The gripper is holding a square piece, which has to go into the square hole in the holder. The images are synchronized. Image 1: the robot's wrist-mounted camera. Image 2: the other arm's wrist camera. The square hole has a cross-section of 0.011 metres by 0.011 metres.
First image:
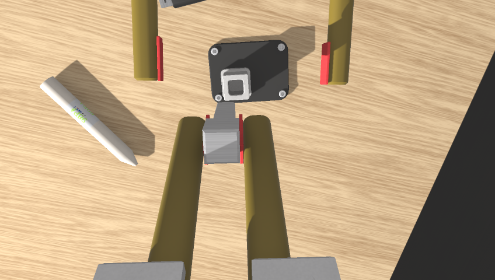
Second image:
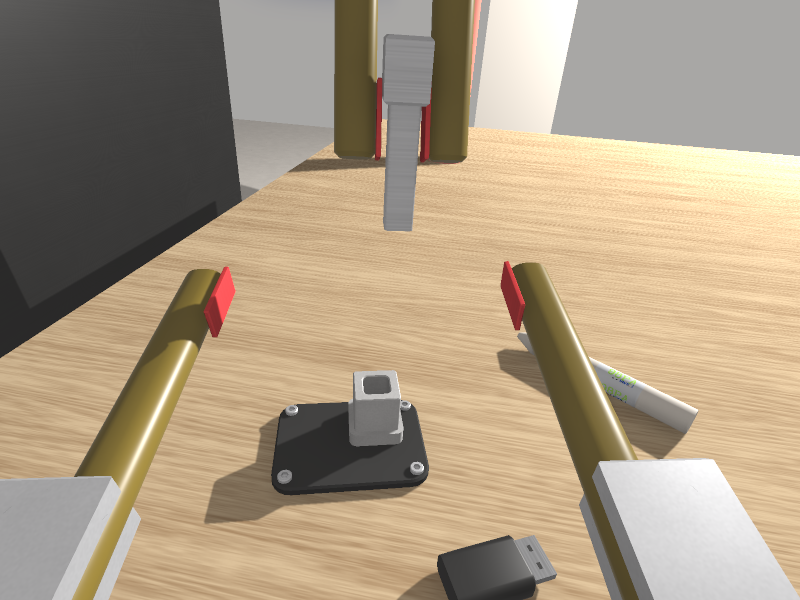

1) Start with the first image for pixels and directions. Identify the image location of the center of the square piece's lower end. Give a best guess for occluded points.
(226, 111)

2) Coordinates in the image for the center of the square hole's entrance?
(236, 87)

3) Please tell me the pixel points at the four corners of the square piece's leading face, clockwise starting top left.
(216, 102), (235, 101), (235, 119), (217, 120)

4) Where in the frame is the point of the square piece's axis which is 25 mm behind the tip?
(224, 123)

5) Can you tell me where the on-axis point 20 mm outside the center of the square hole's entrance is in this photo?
(236, 92)

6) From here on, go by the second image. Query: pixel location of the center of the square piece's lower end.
(397, 225)

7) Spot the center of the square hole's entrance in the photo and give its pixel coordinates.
(376, 384)

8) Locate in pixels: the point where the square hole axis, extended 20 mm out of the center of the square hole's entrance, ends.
(378, 345)

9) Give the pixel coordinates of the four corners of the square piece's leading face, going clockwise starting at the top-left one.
(382, 220), (409, 221), (412, 231), (384, 230)

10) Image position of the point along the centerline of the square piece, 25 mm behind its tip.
(401, 151)

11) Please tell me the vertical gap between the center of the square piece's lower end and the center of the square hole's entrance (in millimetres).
70.0 mm

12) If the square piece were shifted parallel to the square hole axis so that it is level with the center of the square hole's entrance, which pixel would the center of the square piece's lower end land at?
(388, 383)

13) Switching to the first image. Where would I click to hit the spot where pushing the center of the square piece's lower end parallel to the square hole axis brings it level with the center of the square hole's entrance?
(229, 88)

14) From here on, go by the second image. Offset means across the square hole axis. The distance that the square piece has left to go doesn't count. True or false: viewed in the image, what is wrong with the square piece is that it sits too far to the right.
True

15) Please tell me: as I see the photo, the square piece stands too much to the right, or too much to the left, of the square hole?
Too much to the right

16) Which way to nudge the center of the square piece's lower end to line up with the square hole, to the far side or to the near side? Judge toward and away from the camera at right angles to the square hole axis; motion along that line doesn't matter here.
near side

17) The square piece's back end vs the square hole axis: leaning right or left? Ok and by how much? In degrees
0°
